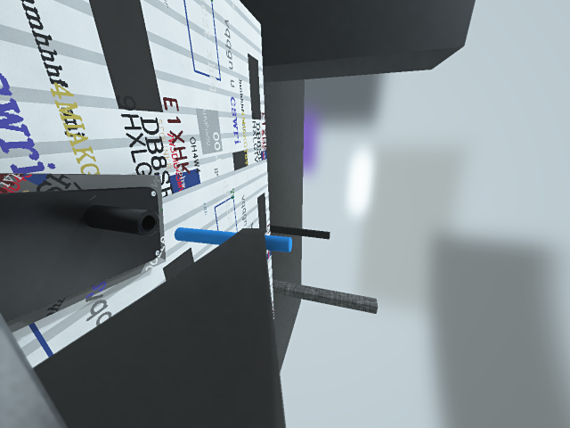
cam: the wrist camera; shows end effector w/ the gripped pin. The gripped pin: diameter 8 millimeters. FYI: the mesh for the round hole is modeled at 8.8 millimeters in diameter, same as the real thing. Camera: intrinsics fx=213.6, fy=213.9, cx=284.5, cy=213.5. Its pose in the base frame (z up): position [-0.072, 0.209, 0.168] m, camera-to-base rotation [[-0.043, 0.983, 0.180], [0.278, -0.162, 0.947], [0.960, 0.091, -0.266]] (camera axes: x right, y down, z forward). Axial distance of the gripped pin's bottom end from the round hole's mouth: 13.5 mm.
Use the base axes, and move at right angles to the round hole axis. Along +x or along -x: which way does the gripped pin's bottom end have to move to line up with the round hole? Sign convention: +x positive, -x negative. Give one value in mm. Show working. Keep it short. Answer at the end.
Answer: Move down in the image ≈ -3.9 mm, along [0.94, -0.33, 0.00]
Move farther from the camera ≈ -9.1 mm, along [0.33, 0.94, 0.00]
x: -3.9 × 0.94 + -9.1 × 0.33 = -6.7 mm
So: -6.7

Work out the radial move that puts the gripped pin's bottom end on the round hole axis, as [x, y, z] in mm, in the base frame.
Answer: [-6.6, -7.3, 0.0]

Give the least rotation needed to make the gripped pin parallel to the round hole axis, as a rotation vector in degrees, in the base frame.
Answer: [2, 1, 0]

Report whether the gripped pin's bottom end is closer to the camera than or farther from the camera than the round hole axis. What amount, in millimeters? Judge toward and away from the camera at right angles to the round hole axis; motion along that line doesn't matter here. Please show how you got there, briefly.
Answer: Leading end at (178, 233), round hole at (149, 223)
Gap along the axis ≈ 13.5 mm
Pushed straight in, it lands at (160, 231)
Its miss has a component of 12.6 px farther from the camera
Scale that way ≈ 1.39 px/mm
Offset = 12.6 / 1.39 = 9.1 mm
So: Farther, 9.1 mm

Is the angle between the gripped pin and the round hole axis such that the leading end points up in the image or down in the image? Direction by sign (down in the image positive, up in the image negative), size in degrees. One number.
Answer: +2

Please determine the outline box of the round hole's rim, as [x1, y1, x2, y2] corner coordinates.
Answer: [142, 215, 155, 230]

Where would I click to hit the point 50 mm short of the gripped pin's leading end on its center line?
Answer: (256, 241)

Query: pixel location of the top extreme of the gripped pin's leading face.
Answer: (179, 228)

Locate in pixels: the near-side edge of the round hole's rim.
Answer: (142, 222)

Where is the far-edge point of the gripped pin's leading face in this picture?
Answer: (182, 234)

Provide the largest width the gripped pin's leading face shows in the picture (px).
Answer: 12 px

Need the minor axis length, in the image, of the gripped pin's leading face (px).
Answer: 8 px

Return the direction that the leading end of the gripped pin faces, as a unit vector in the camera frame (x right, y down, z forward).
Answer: [-0.97, -0.06, 0.23]
